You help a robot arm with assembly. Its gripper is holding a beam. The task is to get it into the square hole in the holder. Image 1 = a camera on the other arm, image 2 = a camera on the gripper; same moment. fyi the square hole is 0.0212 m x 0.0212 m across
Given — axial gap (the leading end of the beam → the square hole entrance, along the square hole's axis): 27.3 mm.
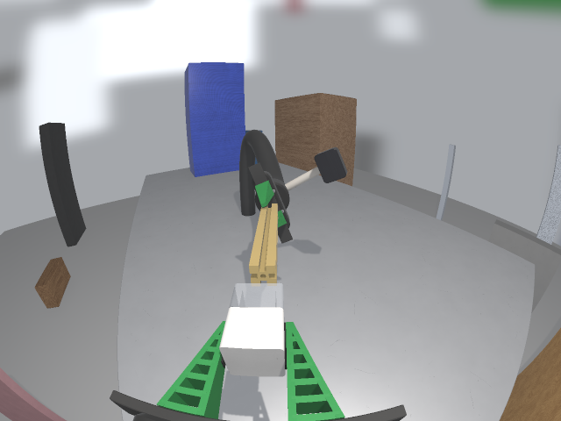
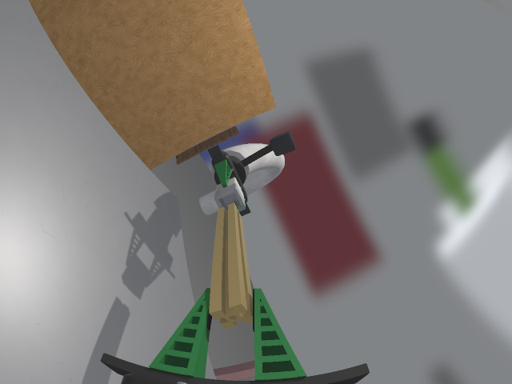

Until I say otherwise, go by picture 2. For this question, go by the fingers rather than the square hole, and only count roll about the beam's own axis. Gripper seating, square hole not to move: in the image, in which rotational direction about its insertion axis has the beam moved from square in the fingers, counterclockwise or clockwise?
Counterclockwise

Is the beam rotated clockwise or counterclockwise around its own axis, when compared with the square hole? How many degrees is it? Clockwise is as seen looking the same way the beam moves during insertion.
0°

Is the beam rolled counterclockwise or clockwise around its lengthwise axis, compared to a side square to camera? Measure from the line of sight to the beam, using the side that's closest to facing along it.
Counterclockwise
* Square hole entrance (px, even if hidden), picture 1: (260, 300)
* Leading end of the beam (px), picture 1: (263, 276)
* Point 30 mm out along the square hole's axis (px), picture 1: (263, 273)
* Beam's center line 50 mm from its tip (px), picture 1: (266, 243)
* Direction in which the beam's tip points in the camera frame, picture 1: [0.00, 0.36, -0.93]
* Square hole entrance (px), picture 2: (230, 203)
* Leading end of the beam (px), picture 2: (229, 213)
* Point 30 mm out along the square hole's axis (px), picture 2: (230, 214)
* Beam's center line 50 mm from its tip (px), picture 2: (230, 237)
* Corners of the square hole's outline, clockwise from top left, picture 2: (218, 199), (234, 192), (241, 207), (226, 213)
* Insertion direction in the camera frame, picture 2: [-0.12, -0.35, 0.93]
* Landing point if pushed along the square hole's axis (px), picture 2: (229, 203)
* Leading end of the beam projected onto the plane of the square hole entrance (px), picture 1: (260, 301)
